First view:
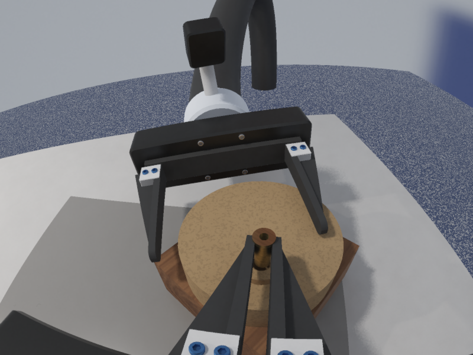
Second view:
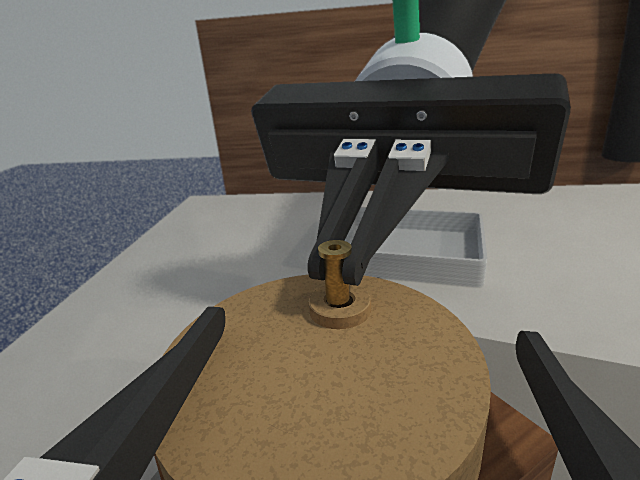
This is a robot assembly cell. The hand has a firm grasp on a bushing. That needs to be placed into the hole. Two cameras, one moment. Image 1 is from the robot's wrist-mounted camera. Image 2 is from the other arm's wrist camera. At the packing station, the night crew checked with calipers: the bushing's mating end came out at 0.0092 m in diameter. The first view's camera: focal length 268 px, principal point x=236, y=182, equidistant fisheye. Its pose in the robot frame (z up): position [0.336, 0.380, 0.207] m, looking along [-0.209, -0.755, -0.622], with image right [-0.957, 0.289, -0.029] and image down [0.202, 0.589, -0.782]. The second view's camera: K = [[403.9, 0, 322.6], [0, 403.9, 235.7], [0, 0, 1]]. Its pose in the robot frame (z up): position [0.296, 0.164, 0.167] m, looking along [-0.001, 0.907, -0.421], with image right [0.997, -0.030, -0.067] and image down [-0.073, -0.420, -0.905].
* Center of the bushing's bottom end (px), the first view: x=262, y=261
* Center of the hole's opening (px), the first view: x=261, y=262
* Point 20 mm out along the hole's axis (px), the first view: x=262, y=240
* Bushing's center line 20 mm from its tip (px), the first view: x=263, y=239
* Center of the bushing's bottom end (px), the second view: x=337, y=298
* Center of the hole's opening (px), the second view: x=339, y=298
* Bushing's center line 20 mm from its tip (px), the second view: x=335, y=253
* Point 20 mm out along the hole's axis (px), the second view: x=336, y=253
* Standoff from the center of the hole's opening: 0 mm
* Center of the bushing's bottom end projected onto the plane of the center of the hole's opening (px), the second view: x=337, y=299
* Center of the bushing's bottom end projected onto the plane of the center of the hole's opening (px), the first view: x=262, y=261
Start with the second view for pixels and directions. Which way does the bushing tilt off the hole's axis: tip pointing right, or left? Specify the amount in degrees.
0 degrees
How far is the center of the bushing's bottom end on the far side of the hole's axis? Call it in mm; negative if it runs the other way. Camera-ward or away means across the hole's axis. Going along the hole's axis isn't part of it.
0
